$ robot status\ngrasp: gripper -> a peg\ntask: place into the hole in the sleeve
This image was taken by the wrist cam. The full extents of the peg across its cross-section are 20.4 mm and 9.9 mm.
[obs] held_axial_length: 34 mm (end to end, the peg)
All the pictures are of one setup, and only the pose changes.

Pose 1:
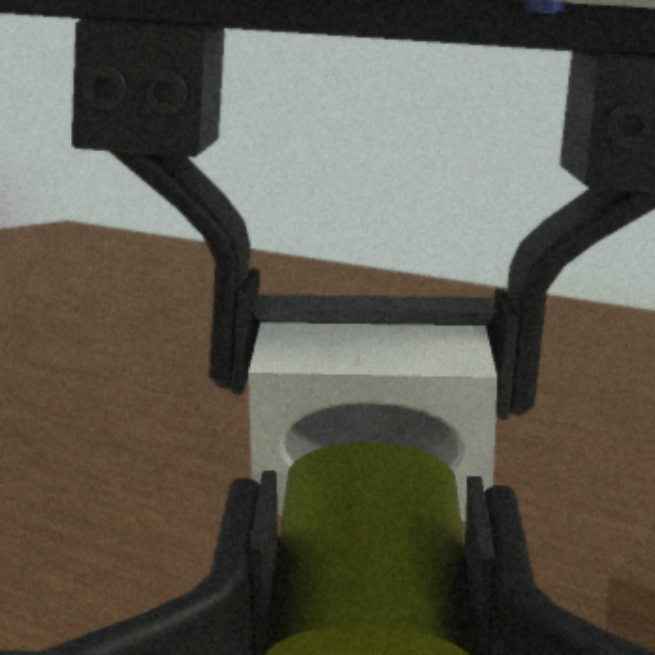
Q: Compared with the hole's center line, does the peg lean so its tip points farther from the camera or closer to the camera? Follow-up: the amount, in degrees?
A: 0°

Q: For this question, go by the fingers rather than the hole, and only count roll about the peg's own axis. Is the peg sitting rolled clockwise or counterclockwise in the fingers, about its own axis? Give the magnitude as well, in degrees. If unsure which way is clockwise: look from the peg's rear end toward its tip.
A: 0°

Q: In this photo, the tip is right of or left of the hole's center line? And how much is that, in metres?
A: 0.0000 m

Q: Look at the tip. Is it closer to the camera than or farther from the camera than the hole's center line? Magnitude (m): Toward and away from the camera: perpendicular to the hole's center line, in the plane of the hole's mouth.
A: 0.0000 m
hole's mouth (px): (371, 448)

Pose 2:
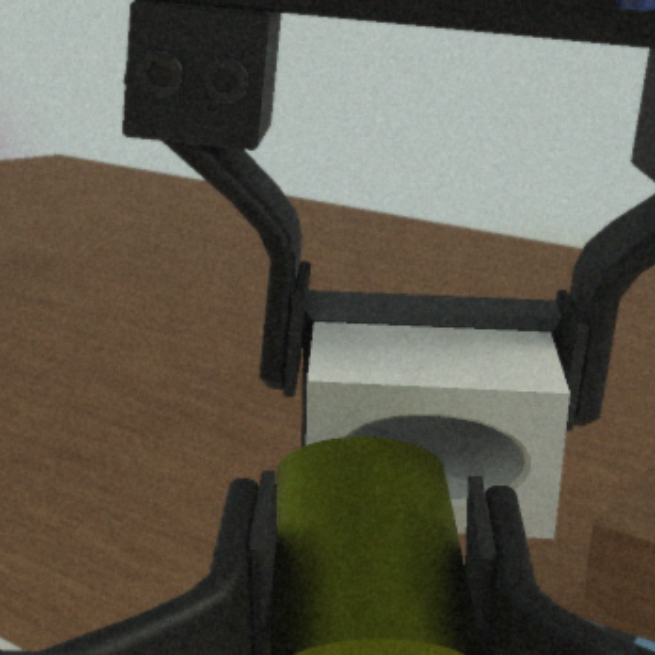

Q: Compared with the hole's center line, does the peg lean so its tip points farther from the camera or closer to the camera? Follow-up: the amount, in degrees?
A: 1° closer

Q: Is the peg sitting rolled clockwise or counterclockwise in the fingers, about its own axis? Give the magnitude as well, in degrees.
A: 0°

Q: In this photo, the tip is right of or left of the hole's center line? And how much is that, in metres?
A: 0.0088 m left

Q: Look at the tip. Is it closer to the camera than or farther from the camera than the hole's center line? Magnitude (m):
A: 0.0002 m farther
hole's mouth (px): (432, 461)

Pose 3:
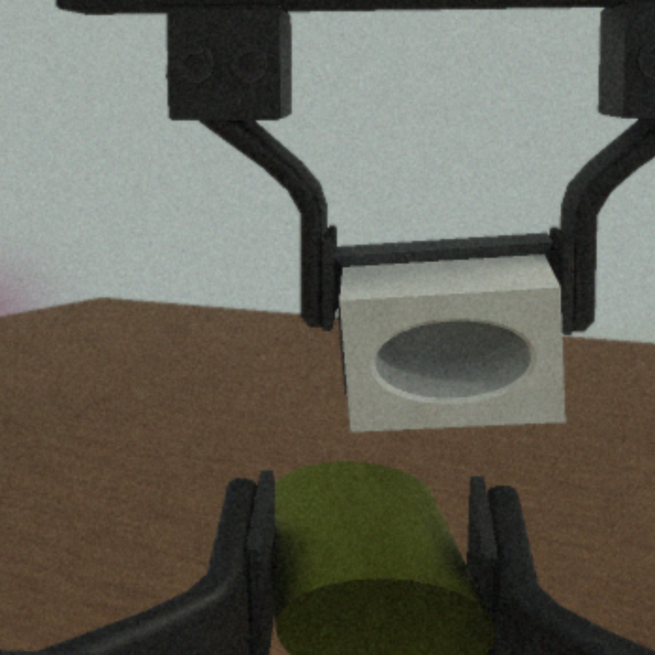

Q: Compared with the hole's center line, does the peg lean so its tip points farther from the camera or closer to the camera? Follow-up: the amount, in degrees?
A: 9° farther

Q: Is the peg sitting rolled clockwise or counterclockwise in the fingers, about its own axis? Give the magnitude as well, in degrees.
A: 3° clockwise

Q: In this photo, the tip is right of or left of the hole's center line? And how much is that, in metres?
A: 0.0142 m left

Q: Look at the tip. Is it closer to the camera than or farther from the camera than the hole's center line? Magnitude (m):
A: 0.0059 m farther
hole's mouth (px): (452, 361)

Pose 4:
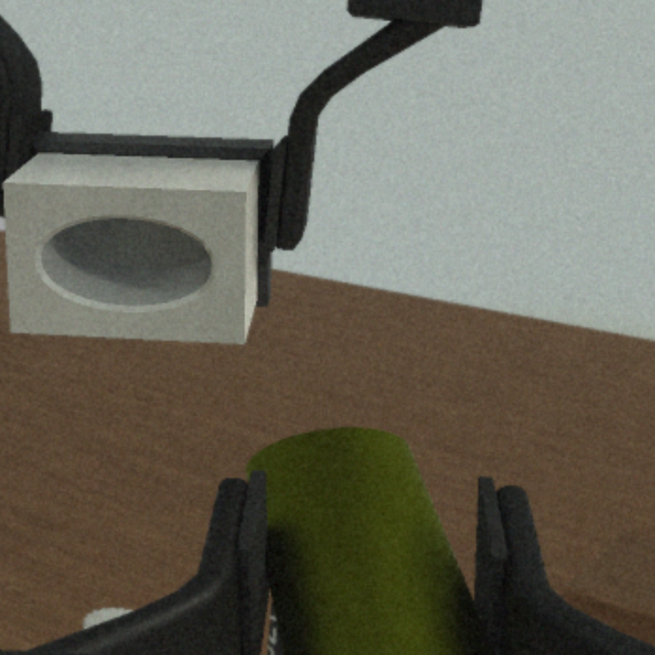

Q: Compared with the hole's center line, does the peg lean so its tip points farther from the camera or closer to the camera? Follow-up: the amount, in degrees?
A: 7° closer

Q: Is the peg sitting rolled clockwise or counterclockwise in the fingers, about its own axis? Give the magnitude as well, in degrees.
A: 1° clockwise

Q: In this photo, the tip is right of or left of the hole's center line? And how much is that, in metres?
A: 0.0313 m right

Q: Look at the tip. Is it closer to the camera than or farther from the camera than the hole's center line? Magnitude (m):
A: 0.0119 m farther
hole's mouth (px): (125, 264)

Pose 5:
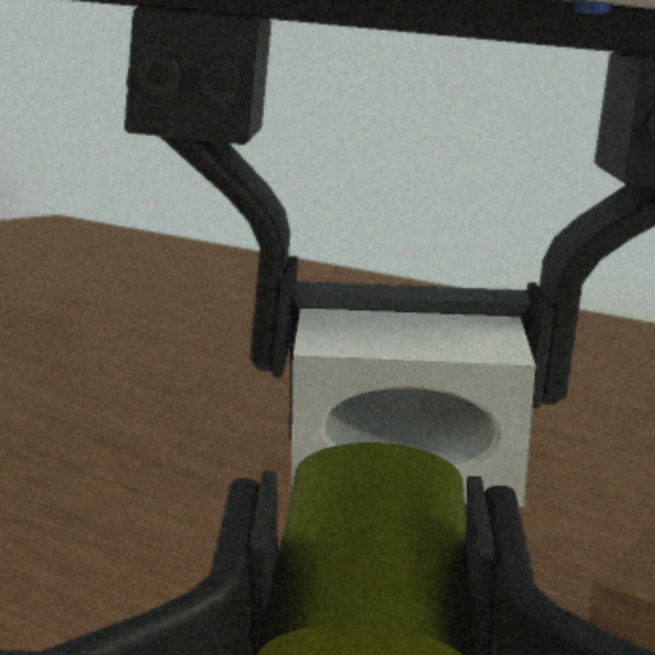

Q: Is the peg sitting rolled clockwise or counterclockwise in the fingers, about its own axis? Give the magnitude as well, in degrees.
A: 0°

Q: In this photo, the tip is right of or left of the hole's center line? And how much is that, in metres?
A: 0.0042 m left

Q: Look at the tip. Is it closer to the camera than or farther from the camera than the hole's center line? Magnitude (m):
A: 0.0003 m closer
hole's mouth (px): (409, 431)

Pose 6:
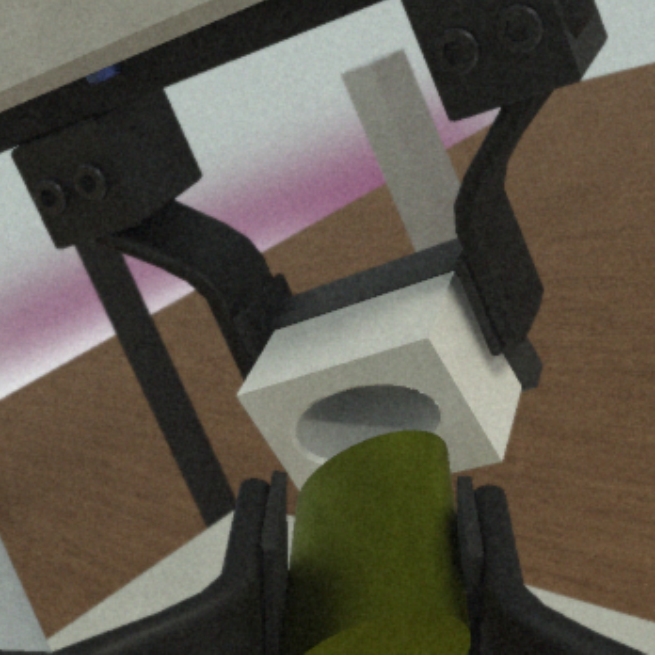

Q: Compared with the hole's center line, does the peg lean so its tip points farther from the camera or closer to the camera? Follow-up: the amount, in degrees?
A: 16° farther

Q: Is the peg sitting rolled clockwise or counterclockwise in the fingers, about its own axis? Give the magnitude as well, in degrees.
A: 31° counterclockwise

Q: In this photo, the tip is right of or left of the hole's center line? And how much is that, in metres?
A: 0.0032 m right

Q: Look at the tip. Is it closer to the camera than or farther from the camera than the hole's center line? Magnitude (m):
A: 0.0058 m closer
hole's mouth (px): (364, 427)

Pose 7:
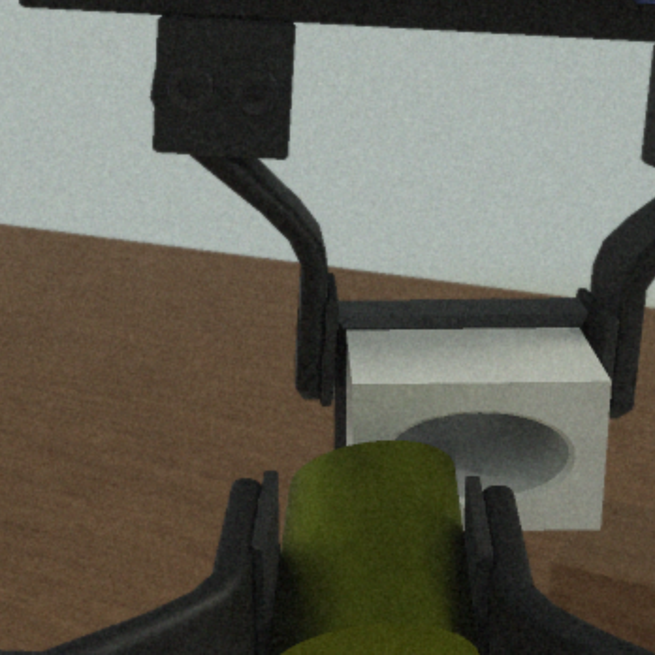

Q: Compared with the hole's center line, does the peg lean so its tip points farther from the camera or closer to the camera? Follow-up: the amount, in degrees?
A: 1° farther

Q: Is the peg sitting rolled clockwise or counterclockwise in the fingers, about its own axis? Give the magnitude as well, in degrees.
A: 12° counterclockwise

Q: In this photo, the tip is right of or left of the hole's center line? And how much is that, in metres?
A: 0.0133 m left
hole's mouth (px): (478, 458)

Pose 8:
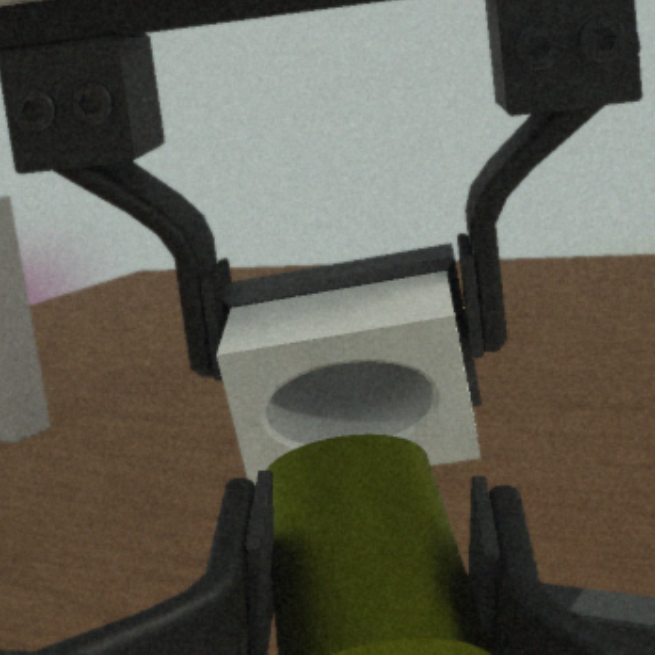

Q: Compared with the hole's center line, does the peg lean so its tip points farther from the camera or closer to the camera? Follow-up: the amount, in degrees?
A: 4° closer

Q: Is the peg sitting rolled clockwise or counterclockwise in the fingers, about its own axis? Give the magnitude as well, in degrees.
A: 6° counterclockwise

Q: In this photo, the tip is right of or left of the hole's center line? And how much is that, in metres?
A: 0.0001 m left

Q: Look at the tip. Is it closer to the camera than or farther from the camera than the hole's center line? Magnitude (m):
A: 0.0027 m farther
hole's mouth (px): (349, 406)
